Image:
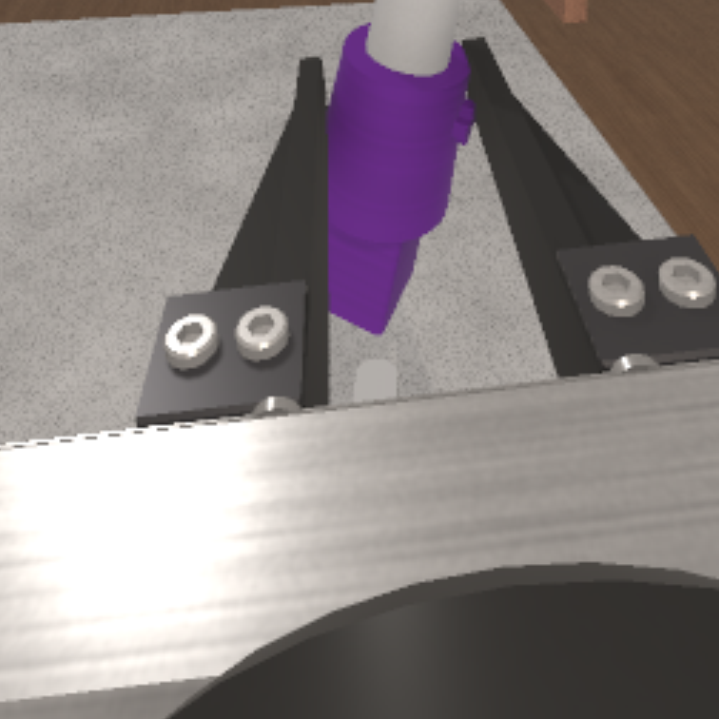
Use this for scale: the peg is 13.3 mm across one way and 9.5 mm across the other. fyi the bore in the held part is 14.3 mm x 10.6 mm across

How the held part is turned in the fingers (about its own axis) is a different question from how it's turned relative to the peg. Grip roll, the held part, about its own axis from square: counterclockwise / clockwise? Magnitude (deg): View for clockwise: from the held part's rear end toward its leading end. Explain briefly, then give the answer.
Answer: Across its leading end, its midline runs from (323, 266) to (398, 302)
Square in the fingers, that would run from (319, 279) to (400, 289)
So it's rolled about 25° clockwise
So: Clockwise, 25 degrees

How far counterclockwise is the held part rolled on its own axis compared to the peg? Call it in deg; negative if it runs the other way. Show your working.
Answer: Across its leading end, its midline runs from (323, 266) to (398, 302)
Matched to the peg, that would run from (319, 275) to (400, 293)
So it's rolled about 18° clockwise
So: -18

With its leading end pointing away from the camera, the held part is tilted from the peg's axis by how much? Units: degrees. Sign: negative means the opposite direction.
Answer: +2

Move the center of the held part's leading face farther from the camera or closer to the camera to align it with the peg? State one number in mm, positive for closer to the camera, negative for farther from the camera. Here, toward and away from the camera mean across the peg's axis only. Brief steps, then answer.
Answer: Leading end at (360, 284), peg at (375, 384)
Gap along the axis ≈ 23.7 mm
Pushed straight on, it lands at (371, 372)
Its miss has a component of 12.4 px farther from the camera
Scale that way ≈ 3.87 px/mm
Offset = 12.4 / 3.87 = 3.2 mm
So: +3.2

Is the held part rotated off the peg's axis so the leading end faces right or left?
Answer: Left

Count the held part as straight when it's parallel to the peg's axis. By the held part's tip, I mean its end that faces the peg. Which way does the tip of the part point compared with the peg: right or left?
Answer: Left
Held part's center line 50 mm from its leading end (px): (401, 83)
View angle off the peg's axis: 43 degrees
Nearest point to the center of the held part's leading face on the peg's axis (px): (363, 294)
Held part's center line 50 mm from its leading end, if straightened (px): (333, 79)
